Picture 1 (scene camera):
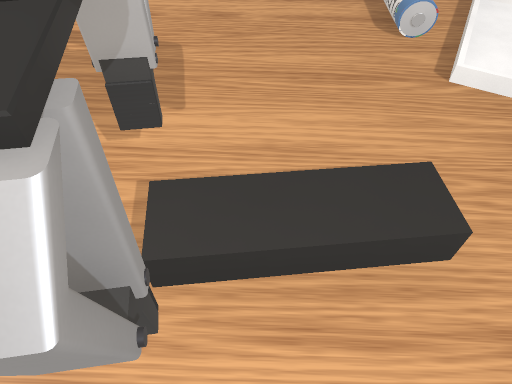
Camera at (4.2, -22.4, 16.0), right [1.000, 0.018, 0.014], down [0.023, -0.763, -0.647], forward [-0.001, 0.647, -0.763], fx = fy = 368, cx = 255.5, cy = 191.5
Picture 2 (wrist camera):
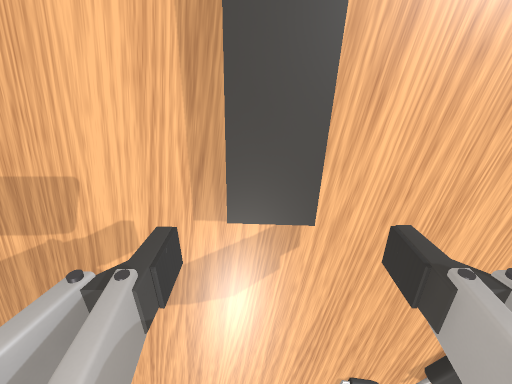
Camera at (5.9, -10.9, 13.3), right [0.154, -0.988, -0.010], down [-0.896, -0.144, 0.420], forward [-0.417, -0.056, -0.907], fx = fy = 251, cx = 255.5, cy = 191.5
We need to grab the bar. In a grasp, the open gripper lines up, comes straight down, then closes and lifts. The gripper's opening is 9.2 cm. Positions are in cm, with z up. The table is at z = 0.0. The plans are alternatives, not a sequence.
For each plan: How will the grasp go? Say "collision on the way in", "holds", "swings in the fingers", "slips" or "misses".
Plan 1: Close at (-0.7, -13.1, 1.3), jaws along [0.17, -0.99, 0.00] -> holds
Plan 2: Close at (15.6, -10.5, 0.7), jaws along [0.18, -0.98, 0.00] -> misses
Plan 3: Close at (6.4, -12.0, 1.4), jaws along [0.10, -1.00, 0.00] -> holds
